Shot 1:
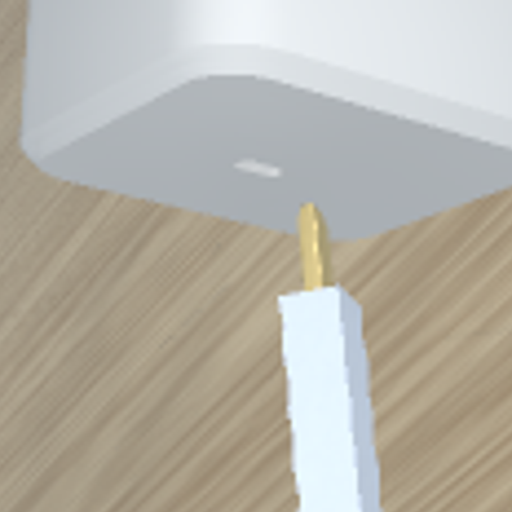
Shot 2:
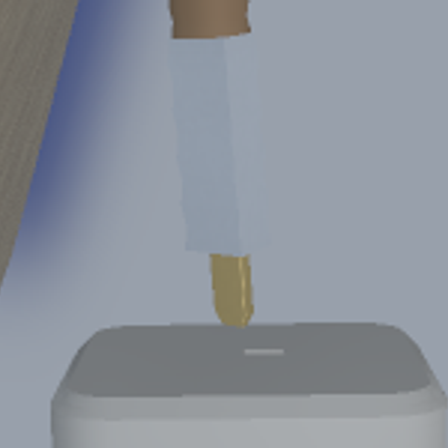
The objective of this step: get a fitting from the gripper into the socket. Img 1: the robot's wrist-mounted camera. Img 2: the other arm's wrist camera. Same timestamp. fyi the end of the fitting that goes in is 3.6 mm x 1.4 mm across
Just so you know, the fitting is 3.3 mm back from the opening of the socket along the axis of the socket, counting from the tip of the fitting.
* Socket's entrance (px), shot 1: (261, 168)
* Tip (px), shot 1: (311, 209)
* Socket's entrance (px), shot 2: (264, 351)
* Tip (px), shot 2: (235, 324)
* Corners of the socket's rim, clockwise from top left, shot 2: (242, 349), (286, 348), (286, 353), (242, 354)
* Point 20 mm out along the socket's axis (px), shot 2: (262, 135)
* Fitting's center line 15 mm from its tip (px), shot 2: (221, 161)
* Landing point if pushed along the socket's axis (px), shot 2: (235, 359)
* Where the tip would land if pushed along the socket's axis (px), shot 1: (312, 167)

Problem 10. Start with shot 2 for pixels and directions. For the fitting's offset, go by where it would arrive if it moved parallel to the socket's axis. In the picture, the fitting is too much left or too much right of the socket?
Too much left

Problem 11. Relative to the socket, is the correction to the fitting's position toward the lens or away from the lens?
Away from the lens

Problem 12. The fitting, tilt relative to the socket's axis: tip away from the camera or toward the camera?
Away

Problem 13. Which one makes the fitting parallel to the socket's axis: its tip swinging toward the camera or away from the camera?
Toward

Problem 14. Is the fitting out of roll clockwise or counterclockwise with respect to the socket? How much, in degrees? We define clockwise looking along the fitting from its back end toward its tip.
Hard to tell from this view: somewhere between 46.0° clockwise and 11.0° clockwise. A closer look or another angle would help.
